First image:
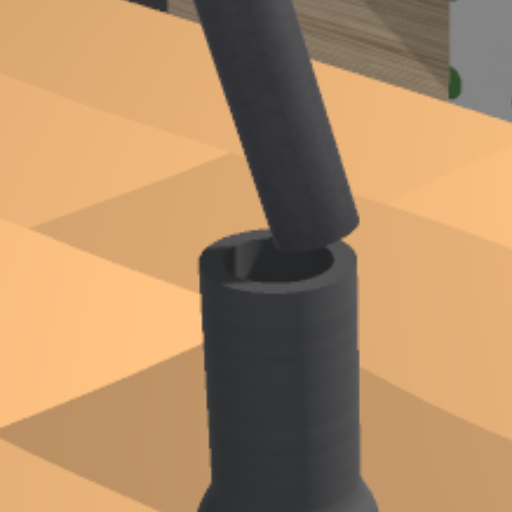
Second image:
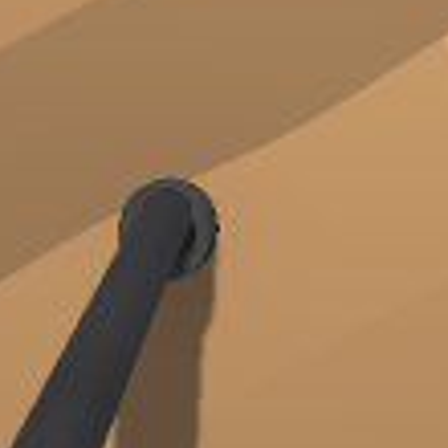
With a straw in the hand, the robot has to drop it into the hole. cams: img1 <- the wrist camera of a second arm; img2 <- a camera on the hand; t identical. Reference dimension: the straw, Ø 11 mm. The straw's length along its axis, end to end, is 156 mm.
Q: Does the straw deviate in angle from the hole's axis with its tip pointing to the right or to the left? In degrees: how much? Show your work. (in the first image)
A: Tip at (317,231)
20 mm back along its center line: (268,79)
If it were straight, that would be at (312,75)
The difference has a component of 44.7 px to the left
At about 8.46 px/mm, that's 44.7 / 8.46 = 5.3 mm
Its back end leans asin(5.3 / 20) = 15° that way, so its tip points to the right
So: Right, 15°
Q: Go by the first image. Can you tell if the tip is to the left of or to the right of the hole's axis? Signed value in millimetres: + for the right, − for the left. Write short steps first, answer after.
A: Tip at (317,231), hole at (278,259)
Gap along the axis ≈ 3.3 mm
Pushed straight in, it lands at (317,256)
Its miss has a component of 39.7 px to the right
Scale that way ≈ 8.07 px/mm
Offset = 39.7 / 8.07 = 4.9 mm
So: 4.9
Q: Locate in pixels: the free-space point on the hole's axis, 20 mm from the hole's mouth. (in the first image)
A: (272,104)
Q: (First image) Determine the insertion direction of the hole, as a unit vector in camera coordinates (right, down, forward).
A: [-0.03, 0.85, 0.53]
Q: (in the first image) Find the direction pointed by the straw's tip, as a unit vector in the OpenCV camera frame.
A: [0.24, 0.82, 0.52]
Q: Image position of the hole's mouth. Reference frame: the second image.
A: (164,235)
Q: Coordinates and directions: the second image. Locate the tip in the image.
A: (166,212)
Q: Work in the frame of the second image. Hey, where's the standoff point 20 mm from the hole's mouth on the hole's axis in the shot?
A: (161,240)
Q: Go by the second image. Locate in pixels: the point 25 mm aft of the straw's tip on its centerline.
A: (150,248)
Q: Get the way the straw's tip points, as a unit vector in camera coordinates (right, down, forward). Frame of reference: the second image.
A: [-0.01, -0.11, 0.99]
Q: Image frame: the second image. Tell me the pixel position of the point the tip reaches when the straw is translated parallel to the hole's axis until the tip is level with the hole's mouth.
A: (167,212)
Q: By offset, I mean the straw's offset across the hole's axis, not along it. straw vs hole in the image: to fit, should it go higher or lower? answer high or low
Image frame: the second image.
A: low
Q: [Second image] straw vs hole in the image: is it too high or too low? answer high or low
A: high
